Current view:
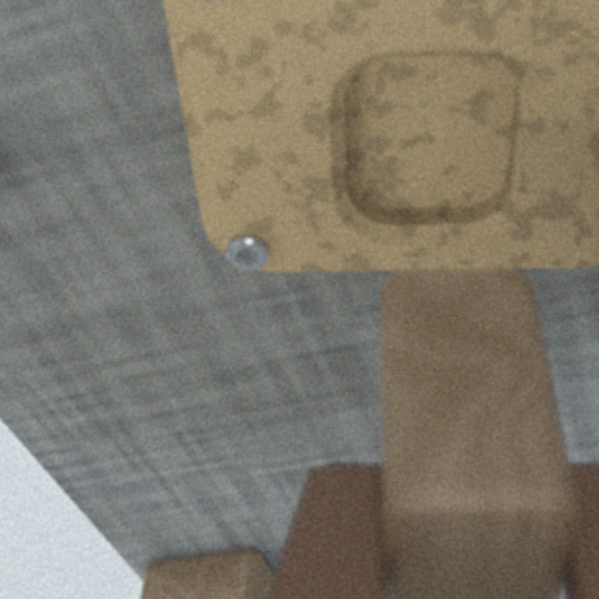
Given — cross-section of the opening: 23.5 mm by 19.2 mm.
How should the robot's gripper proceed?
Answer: It's lined up and straight, so push it straight in.
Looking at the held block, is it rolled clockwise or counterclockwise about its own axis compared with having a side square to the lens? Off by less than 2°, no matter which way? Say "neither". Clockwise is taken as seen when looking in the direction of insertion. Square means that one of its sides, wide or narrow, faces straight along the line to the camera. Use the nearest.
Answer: clockwise
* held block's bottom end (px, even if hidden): [452, 332]
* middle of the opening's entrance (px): [431, 155]
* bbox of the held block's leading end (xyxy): [390, 269, 522, 388]
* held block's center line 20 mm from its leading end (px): [473, 540]
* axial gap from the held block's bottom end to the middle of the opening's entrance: 28 mm
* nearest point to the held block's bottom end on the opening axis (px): [449, 340]
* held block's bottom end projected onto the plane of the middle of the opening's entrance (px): [433, 148]
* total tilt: 0.4°
